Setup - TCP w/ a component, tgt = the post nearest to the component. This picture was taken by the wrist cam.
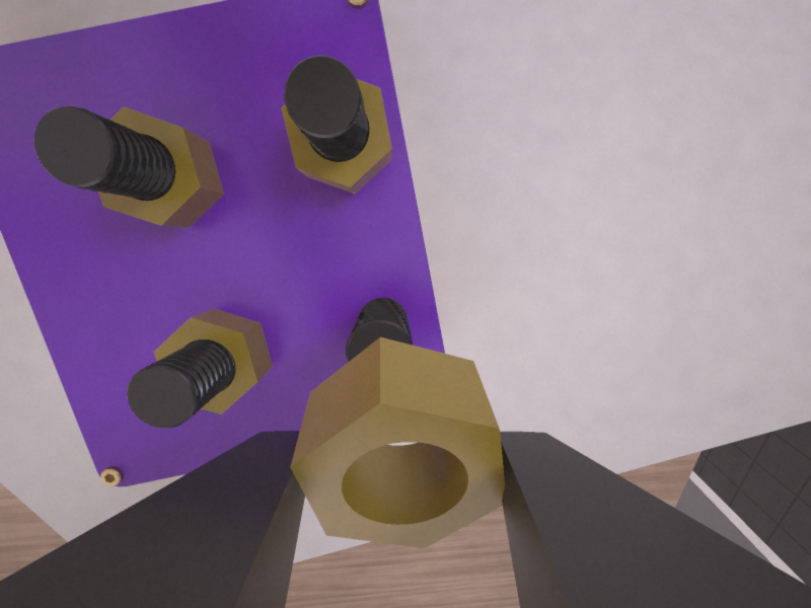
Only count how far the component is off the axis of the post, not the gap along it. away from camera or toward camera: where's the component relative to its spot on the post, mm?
away from camera, 2.0 mm
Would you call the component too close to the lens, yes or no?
No
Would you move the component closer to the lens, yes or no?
Yes
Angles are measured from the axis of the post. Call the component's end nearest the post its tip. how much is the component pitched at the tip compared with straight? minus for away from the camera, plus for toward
+18°
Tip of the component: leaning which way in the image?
Left
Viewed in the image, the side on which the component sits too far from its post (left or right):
Right
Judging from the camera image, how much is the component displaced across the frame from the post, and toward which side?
4.2 mm toward the right
